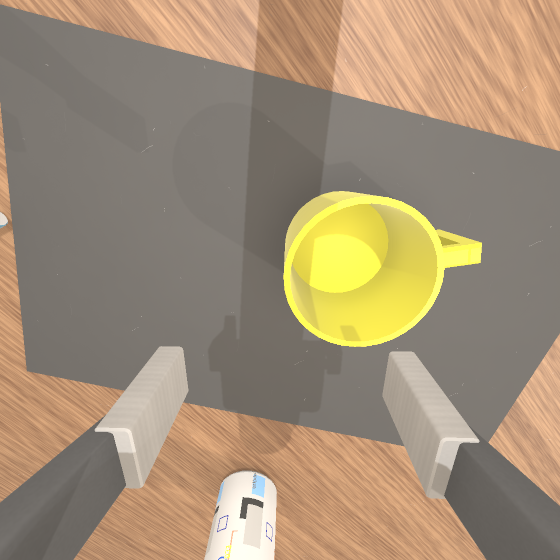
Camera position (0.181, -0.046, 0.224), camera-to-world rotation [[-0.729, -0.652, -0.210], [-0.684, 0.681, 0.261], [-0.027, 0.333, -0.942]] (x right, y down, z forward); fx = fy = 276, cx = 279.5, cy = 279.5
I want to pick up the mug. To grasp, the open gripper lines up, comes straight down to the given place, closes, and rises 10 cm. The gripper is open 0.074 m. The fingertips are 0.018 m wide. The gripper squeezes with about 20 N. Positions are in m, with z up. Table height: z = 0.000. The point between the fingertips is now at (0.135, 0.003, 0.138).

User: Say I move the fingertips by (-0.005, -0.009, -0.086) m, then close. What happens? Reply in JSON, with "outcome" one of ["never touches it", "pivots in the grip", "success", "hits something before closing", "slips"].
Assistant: {"outcome": "success"}
